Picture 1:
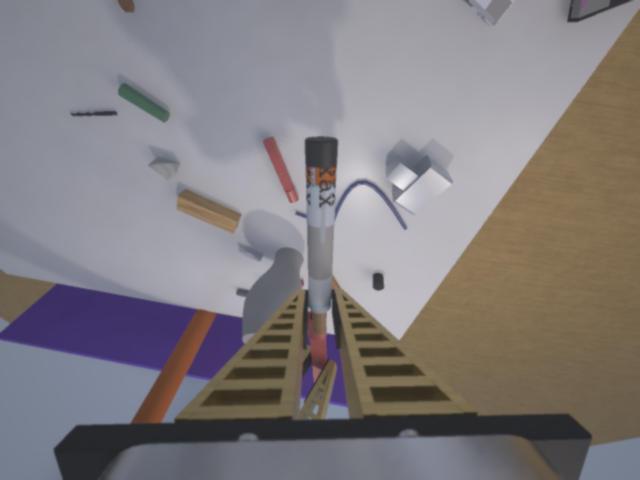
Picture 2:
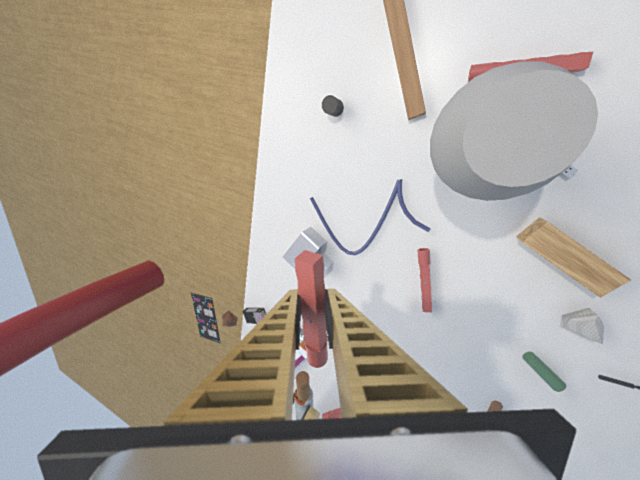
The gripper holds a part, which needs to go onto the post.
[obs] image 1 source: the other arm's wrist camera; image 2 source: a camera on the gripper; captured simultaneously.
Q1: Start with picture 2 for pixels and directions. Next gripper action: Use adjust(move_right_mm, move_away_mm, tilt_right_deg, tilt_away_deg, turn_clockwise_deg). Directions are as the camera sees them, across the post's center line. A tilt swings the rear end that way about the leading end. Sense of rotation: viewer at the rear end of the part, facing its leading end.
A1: adjust(-10.0, -10.4, 3, -1, 0)
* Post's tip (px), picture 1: [319, 329]
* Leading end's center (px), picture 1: [316, 315]
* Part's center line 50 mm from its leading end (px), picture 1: [319, 361]
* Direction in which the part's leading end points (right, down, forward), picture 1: [-0.04, -0.87, -0.50]
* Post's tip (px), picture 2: [302, 377]
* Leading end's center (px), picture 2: [317, 358]
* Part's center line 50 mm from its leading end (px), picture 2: [312, 303]
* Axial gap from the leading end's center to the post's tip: 3.3 mm
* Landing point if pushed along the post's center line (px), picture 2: [317, 361]
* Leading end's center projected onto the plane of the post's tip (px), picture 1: [316, 312]
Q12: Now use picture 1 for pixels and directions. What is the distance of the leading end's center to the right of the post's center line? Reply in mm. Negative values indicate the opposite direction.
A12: -2.2
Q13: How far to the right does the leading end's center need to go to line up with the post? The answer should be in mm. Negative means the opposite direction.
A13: 2.2
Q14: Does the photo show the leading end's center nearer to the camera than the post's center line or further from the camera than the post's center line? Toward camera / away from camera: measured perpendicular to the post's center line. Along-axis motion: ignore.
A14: Further
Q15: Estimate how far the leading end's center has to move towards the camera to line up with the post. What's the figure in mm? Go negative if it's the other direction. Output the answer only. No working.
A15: 14.2
